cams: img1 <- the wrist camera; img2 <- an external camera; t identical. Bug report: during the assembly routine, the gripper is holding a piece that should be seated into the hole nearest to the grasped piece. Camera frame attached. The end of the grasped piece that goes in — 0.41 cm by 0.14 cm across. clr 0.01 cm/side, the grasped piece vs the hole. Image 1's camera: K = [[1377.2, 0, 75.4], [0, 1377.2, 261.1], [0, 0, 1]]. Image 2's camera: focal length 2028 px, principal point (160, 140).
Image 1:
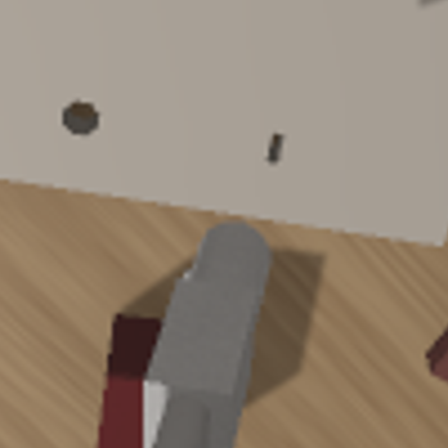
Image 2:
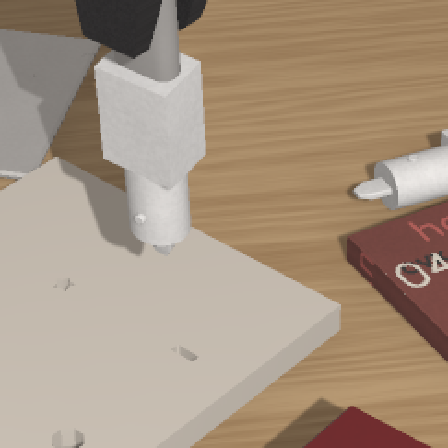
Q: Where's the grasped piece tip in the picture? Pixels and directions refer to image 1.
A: (242, 227)
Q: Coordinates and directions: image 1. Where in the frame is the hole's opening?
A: (275, 148)
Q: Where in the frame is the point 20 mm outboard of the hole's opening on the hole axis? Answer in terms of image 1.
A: (280, 224)
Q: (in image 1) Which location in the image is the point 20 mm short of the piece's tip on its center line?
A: (213, 330)
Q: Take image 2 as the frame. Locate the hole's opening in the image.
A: (185, 353)
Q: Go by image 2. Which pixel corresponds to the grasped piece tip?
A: (162, 252)
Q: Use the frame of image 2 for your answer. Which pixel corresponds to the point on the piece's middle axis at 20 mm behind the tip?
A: (154, 153)
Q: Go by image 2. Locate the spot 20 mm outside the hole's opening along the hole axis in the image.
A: (183, 249)
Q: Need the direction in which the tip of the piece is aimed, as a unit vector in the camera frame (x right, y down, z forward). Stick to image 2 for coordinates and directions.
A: [0.06, 0.72, 0.69]
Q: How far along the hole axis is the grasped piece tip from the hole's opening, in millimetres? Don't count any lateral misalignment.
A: 22.1 mm
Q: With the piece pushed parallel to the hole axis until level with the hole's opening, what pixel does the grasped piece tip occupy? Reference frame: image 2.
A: (165, 367)
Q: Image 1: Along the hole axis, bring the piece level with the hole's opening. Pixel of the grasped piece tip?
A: (241, 143)
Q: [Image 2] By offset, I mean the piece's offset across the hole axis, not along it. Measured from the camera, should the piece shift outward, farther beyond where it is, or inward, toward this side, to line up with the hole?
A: Outward
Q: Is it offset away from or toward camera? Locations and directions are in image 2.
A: Toward
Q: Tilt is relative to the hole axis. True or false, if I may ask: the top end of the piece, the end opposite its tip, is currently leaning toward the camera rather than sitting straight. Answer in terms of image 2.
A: True
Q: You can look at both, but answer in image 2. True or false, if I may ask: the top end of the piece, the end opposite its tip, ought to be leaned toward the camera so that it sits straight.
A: False
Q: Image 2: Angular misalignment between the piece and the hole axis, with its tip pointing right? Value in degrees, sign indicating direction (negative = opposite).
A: 2.1
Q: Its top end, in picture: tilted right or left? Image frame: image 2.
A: left
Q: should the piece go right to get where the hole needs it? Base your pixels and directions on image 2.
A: yes
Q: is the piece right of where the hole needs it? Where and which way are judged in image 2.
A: no
